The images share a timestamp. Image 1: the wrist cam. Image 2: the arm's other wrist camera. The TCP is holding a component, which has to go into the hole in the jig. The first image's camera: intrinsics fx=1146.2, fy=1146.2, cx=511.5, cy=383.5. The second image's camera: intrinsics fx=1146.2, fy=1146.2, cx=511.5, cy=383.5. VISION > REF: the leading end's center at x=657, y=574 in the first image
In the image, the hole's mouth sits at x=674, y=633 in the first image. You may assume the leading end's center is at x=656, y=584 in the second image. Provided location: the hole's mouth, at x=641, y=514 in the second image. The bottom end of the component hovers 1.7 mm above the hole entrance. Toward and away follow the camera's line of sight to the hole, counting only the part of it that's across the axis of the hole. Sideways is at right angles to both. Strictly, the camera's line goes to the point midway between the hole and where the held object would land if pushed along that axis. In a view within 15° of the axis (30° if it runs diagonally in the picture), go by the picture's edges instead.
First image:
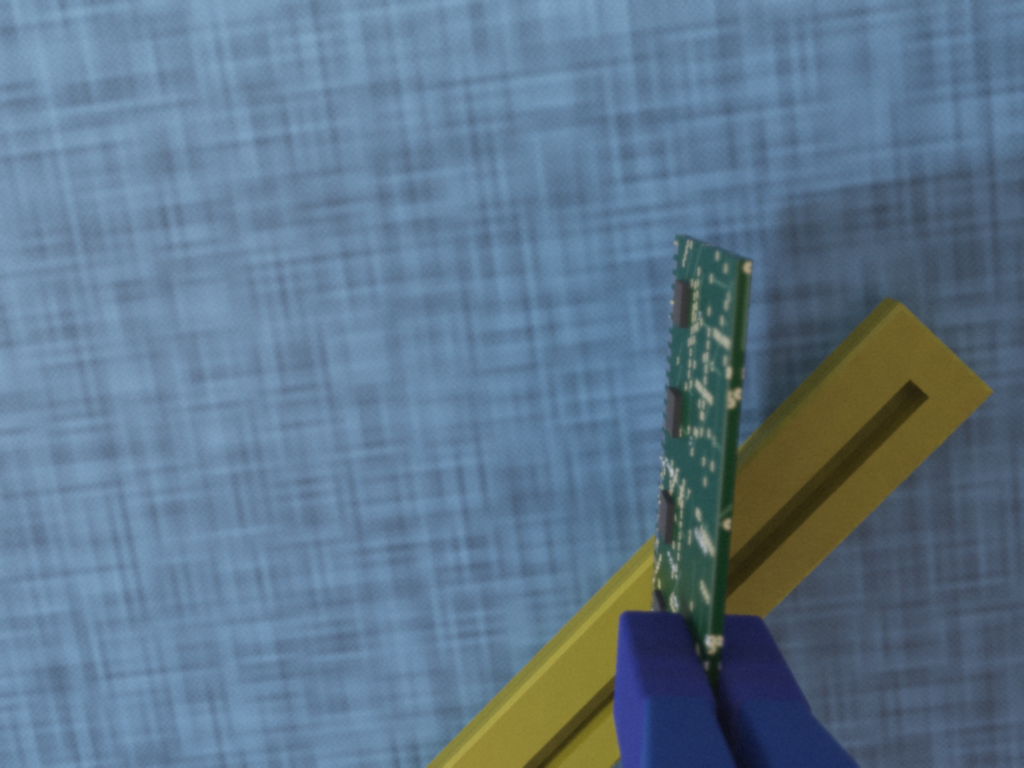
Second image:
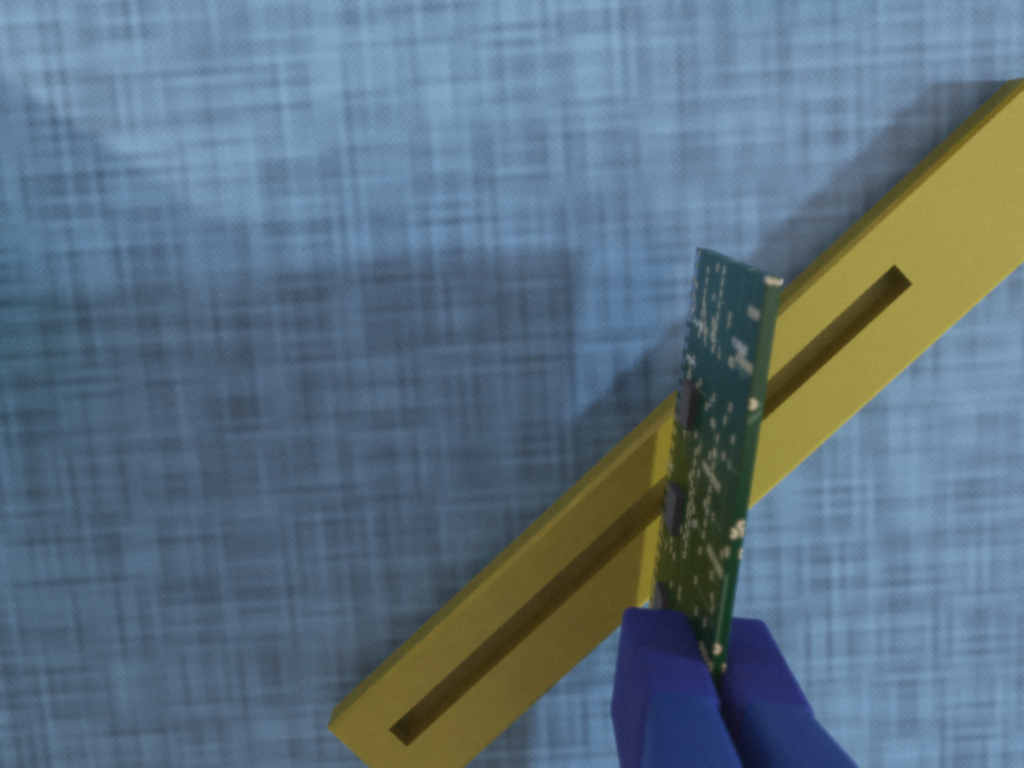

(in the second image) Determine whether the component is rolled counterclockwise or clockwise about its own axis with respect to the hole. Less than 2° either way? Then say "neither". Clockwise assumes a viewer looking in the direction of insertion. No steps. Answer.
counterclockwise
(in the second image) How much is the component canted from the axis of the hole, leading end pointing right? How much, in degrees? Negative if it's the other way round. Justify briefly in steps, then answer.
Leading end at x=656, y=584
10 mm back along its center line: x=665, y=610
If it were straight, that would be at x=666, y=610
The difference has a component of 0.9 px left
At about 7.37 px/mm, that's 0.9 / 7.37 = 0.1 mm
Its tail end leans asin(0.1 / 10) = 1° that way, so its leading end points right
=> +1
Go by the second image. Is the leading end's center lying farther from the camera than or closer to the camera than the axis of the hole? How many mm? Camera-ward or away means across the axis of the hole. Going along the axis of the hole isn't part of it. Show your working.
The second image: leading end at x=656, y=584, hole at x=641, y=514
The first image: leading end at x=657, y=574, hole at x=674, y=633
Let g be the gap along the axis, d the offset away from the second image's camera, and s the offset to the right in the second image
s ≈ -1.6 mm
In the second image it looks 10.1 mm out along the axis: 0.31 g + 0.95 d + 0.01 s = 10.1
In the first image it looks -8.6 mm out along the axis: 0.41 g - 0.91 d + 0.12 s = -8.6
Solving: g = 1.8 mm, d = 10.1 mm
=> 10.1 mm farther
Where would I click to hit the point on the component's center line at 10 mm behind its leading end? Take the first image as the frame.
x=666, y=599
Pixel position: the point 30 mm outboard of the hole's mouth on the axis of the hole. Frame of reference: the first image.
x=704, y=732
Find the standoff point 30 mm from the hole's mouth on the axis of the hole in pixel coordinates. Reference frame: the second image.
x=671, y=588
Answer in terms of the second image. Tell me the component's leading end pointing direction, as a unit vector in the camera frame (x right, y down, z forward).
[0.01, -0.18, 0.98]
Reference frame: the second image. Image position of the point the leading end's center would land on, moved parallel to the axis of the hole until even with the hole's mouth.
x=655, y=580
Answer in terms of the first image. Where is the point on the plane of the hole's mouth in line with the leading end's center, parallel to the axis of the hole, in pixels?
x=656, y=569
